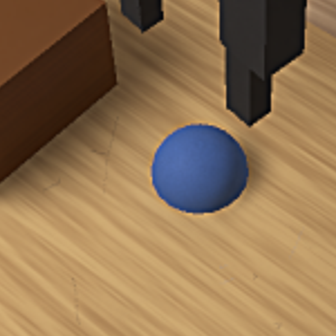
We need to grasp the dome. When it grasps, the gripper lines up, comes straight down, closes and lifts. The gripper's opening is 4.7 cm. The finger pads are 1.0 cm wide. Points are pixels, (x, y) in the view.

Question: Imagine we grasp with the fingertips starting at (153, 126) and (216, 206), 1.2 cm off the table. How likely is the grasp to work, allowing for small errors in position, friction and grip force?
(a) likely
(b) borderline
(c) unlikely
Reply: b
